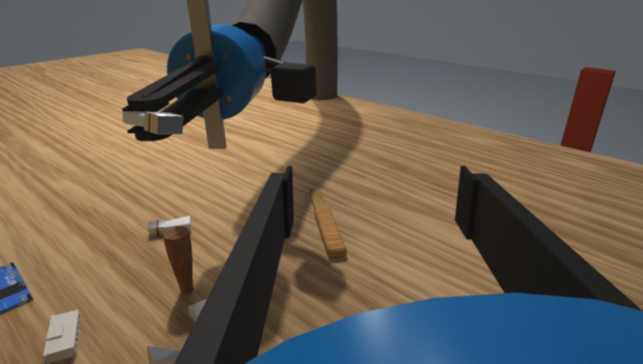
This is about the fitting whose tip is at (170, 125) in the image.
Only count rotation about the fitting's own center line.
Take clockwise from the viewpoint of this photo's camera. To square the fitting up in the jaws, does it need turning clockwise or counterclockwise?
Counterclockwise
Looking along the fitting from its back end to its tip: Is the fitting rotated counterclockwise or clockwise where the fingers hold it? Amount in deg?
Counterclockwise, 16 degrees
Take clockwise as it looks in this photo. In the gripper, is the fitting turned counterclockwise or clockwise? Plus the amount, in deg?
Clockwise, 16 degrees
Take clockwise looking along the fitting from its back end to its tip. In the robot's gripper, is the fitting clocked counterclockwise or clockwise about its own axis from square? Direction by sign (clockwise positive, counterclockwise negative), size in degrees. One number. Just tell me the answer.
-16
